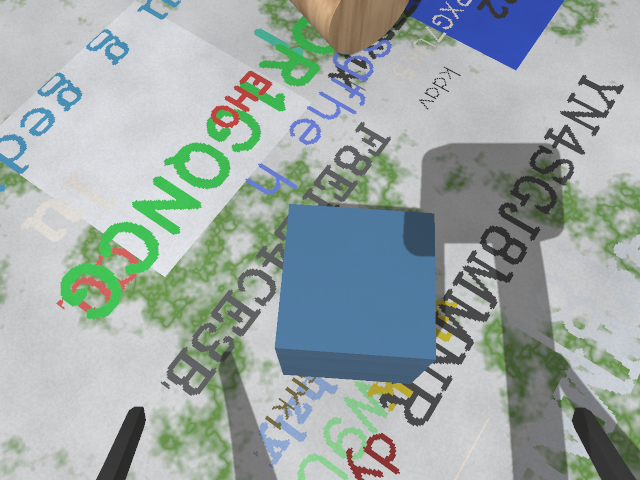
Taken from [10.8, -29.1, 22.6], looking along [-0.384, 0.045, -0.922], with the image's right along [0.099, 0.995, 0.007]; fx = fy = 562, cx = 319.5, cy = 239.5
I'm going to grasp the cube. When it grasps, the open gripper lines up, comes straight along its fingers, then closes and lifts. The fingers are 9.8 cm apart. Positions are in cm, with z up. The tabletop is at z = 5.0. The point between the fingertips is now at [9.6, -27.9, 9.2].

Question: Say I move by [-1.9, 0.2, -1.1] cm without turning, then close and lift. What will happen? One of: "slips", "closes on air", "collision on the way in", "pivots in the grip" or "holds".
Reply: holds

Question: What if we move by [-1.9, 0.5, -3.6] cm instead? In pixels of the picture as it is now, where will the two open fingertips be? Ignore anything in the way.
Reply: [197, 359] and [522, 360]

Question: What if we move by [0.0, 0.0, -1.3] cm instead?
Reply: [159, 418] and [552, 419]

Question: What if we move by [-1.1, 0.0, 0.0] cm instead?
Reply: [145, 366] and [561, 368]

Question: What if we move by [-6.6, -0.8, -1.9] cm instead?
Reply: [139, 195] and [462, 196]

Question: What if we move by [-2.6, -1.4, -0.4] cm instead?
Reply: [96, 312] and [484, 313]

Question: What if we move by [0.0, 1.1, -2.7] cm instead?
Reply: [214, 419] and [571, 420]
